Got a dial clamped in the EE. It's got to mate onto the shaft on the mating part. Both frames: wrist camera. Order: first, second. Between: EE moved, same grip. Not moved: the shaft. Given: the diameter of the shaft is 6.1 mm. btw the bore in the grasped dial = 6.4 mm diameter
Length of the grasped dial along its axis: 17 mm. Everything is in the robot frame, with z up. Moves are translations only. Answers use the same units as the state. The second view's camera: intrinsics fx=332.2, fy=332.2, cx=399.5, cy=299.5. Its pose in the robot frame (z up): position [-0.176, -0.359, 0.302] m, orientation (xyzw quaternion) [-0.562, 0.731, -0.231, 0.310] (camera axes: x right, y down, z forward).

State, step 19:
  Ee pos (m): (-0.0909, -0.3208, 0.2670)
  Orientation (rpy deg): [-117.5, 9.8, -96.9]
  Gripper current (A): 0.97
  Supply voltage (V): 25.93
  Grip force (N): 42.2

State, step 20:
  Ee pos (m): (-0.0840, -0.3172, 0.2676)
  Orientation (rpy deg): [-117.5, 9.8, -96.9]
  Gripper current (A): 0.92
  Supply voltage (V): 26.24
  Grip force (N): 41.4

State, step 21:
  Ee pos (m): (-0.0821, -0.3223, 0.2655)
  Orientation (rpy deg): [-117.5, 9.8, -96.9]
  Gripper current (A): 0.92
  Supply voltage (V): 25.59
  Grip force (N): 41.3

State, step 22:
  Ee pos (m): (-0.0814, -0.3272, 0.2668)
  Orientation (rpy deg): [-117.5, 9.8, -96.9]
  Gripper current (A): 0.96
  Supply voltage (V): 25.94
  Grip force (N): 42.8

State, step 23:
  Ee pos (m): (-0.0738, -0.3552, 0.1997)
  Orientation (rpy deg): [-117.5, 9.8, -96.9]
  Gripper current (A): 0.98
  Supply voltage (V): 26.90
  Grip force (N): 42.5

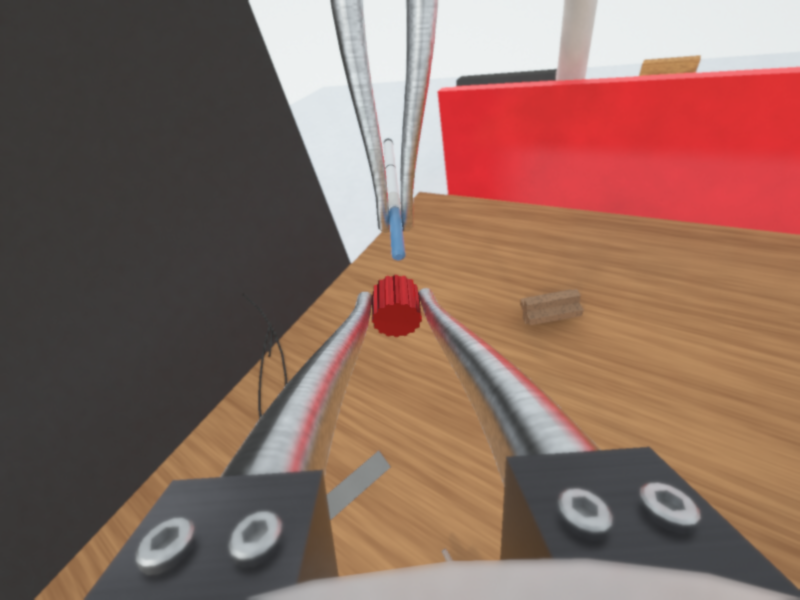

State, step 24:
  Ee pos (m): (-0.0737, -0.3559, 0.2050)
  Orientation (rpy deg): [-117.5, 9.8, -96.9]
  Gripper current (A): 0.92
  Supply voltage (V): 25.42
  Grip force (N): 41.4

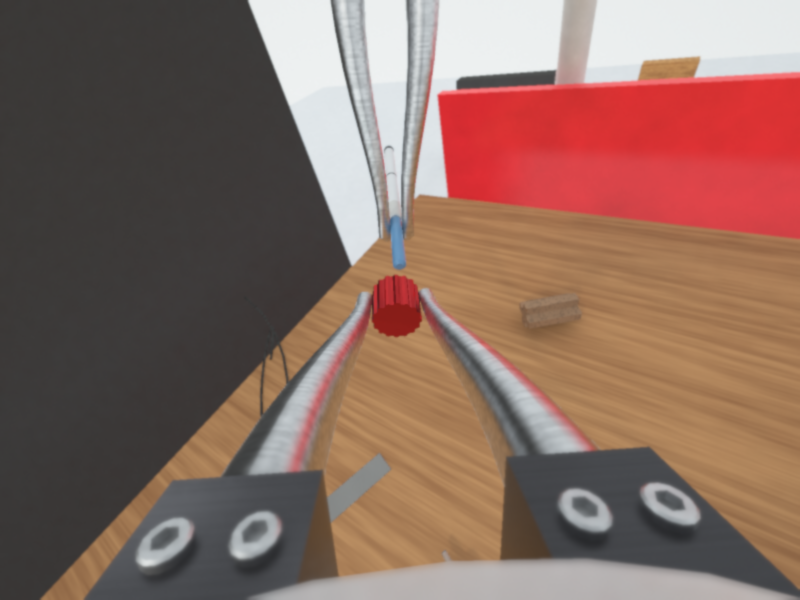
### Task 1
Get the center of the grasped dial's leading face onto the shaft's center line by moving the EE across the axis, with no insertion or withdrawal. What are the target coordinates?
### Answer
(-0.0740, -0.3589, 0.2064)

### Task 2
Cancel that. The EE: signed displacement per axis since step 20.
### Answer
(0.0103, -0.0387, -0.0626)

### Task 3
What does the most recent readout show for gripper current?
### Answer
0.92 A
